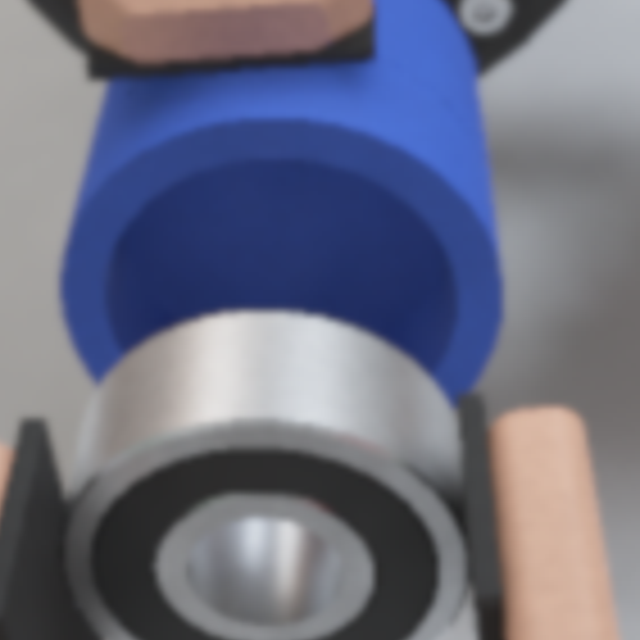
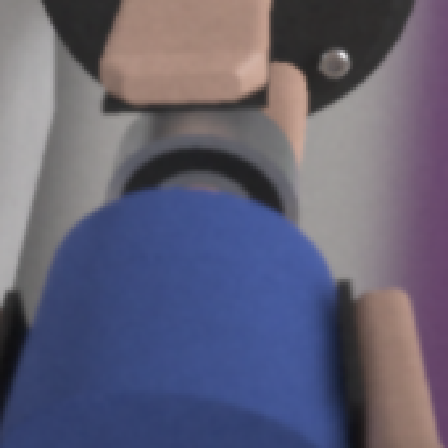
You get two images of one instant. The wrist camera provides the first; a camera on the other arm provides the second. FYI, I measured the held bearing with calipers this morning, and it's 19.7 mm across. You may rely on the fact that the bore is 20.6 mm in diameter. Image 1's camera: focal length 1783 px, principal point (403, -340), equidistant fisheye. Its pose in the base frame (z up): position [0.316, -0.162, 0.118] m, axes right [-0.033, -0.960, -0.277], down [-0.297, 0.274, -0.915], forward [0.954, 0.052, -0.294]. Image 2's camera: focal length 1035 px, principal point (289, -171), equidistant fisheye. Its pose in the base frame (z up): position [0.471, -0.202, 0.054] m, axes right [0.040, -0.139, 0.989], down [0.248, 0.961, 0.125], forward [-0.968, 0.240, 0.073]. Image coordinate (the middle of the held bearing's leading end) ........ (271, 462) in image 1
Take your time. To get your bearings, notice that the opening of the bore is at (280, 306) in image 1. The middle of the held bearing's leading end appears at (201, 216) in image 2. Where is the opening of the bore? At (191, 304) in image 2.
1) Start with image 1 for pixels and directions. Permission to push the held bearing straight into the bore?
Yes. It's lined up and straight, so slide it straight in.

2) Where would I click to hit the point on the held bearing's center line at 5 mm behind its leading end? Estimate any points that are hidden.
(267, 527)

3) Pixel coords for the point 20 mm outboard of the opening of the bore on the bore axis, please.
(266, 541)

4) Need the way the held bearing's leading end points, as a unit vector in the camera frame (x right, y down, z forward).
[-0.02, -0.27, 0.96]

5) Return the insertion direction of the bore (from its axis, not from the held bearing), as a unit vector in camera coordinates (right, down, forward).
[-0.02, -0.27, 0.96]

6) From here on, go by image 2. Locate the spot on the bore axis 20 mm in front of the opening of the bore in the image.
(205, 183)

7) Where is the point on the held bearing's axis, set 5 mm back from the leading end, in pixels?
(204, 188)

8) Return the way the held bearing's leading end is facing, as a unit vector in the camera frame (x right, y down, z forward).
[0.01, 0.24, -0.97]

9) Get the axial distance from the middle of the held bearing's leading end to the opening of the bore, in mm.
14 mm

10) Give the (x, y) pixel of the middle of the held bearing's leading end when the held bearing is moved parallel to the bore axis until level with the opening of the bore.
(191, 304)

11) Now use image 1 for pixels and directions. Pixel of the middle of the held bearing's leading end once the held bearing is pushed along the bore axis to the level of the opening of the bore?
(280, 306)
